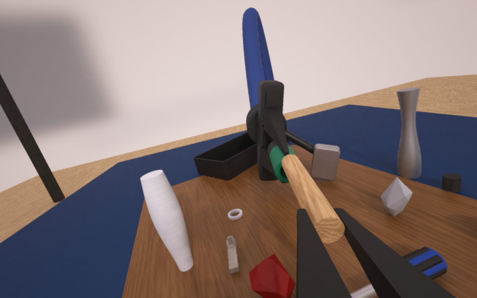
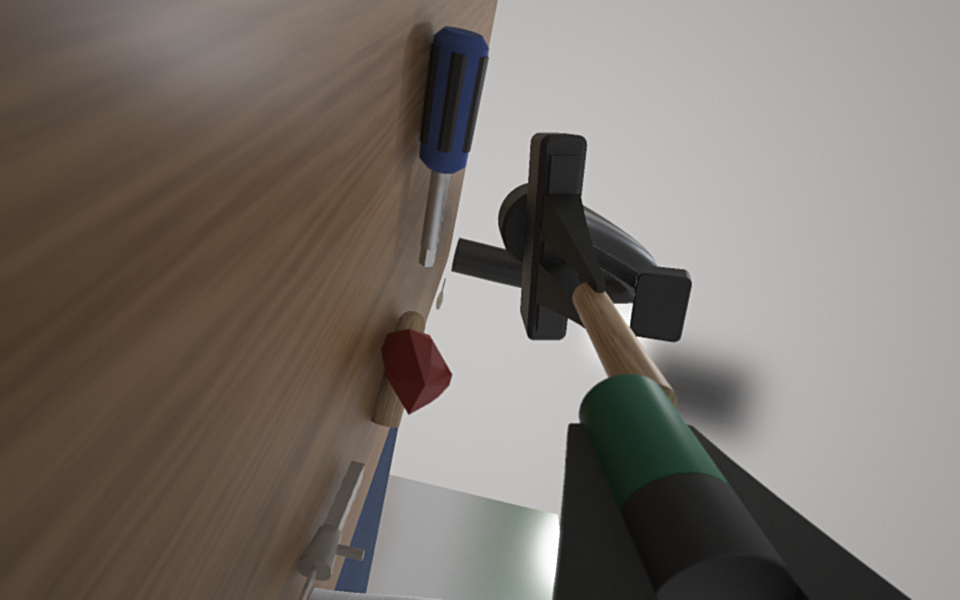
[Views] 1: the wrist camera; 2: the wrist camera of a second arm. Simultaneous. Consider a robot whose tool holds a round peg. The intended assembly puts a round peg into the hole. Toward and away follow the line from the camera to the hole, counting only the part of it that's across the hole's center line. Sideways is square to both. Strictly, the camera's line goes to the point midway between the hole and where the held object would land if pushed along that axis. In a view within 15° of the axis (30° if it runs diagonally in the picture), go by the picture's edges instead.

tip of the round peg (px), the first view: (290, 162)
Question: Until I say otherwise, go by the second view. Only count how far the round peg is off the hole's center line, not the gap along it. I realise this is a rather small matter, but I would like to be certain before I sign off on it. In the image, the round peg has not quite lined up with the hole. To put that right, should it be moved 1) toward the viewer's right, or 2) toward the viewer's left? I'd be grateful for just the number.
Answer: 2
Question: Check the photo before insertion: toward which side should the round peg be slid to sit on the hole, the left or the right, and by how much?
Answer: The left, 8.4 mm
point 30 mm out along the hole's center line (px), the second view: (596, 361)
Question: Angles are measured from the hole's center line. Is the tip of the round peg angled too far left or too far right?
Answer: Too far left
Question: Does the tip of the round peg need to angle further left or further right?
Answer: Further right
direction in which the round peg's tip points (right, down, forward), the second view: [-0.03, 0.37, -0.93]
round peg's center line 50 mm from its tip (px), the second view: (610, 335)
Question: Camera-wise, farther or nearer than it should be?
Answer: Farther
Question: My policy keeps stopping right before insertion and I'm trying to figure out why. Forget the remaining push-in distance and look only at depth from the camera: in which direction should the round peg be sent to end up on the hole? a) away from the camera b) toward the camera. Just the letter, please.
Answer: b
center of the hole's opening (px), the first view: (288, 170)
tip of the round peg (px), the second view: (650, 406)
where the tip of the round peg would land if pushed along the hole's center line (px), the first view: (289, 161)
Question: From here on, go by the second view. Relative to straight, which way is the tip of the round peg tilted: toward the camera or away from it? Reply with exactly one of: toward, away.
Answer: toward
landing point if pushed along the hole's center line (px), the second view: (653, 410)
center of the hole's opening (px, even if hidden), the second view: (622, 410)
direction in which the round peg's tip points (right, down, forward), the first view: [0.02, -0.32, 0.95]
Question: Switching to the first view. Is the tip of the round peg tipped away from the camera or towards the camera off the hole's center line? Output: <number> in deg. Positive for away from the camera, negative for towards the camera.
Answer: 2.4
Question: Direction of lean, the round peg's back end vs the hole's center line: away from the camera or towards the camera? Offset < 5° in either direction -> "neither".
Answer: neither
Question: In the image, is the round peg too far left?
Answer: No
